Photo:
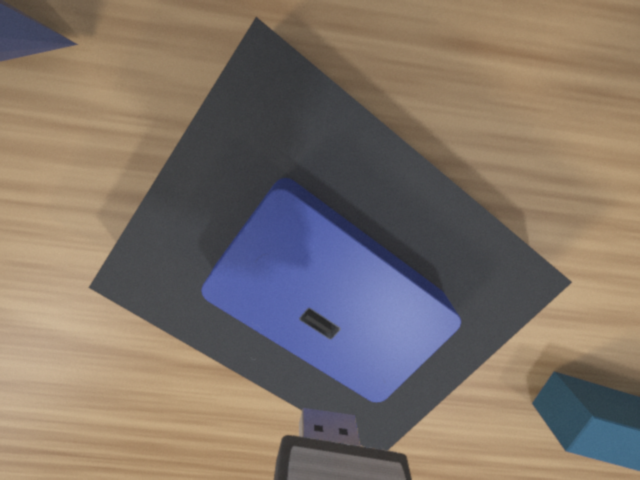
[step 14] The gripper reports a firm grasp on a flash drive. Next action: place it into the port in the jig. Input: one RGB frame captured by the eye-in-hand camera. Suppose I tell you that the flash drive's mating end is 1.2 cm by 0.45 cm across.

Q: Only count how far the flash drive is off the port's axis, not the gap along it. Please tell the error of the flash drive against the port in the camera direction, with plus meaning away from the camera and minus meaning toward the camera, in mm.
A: +1.1 mm
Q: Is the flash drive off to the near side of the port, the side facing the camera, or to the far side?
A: far
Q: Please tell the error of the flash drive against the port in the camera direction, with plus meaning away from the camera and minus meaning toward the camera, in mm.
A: +1.1 mm
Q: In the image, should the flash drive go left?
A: Yes
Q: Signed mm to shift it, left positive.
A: 1.3 mm
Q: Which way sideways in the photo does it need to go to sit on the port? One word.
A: left
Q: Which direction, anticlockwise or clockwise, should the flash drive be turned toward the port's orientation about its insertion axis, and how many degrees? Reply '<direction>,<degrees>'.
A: clockwise,25.0
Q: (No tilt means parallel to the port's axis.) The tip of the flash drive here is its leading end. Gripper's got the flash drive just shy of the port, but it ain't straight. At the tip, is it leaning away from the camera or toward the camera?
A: Away
